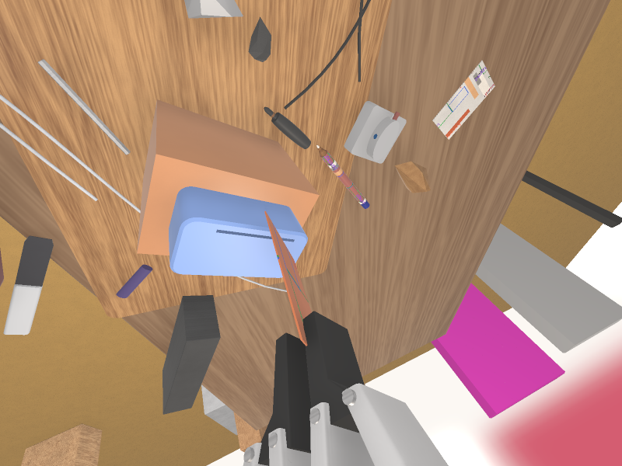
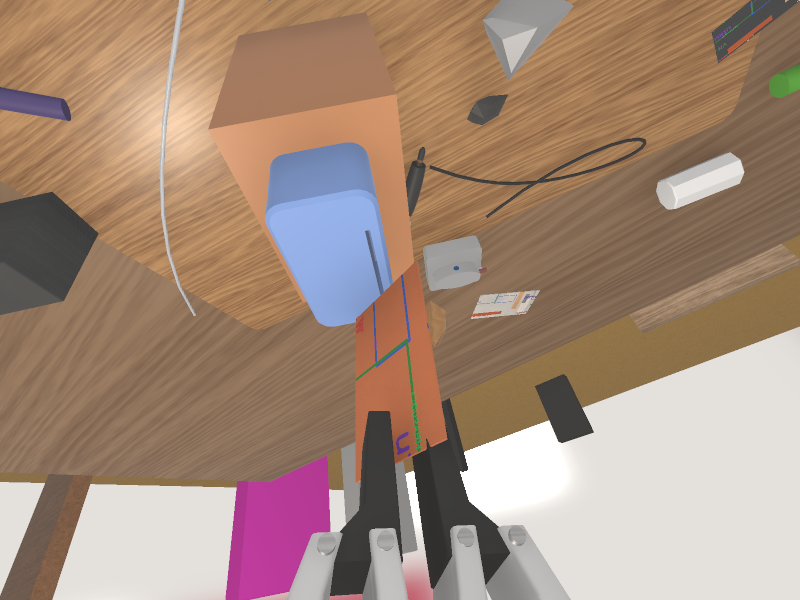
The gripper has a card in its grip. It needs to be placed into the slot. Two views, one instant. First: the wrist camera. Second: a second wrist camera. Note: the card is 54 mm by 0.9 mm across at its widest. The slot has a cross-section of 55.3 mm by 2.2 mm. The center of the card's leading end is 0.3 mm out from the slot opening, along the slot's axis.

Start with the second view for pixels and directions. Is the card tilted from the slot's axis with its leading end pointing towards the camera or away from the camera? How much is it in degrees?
Away, 4°
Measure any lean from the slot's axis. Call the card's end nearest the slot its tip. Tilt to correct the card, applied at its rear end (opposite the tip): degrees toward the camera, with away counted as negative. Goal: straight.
-4°
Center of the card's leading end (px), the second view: (384, 292)
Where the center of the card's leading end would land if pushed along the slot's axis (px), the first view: (280, 237)
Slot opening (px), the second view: (377, 272)
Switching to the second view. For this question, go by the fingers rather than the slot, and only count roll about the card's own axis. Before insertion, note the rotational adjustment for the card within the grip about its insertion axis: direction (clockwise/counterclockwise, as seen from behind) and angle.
Counterclockwise, 28°
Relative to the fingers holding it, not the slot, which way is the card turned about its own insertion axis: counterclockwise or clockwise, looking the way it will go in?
Clockwise
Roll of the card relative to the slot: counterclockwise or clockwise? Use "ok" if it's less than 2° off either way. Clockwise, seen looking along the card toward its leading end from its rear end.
Clockwise
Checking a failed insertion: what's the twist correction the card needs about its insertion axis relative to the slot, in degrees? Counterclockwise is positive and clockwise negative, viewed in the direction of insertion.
44°
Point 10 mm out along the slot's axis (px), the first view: (262, 246)
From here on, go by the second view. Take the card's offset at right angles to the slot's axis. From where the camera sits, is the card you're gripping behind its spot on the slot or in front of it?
Behind
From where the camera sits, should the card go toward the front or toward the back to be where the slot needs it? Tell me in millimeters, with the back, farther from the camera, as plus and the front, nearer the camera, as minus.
-16 mm
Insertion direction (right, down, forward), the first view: [-0.38, -0.61, 0.69]
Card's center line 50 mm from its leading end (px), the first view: (299, 297)
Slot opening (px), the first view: (258, 236)
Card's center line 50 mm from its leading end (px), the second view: (390, 376)
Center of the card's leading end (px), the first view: (280, 237)
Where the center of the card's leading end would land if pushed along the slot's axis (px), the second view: (384, 291)
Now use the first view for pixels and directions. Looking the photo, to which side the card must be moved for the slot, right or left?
Left
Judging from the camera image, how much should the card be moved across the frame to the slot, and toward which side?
13 mm toward the left
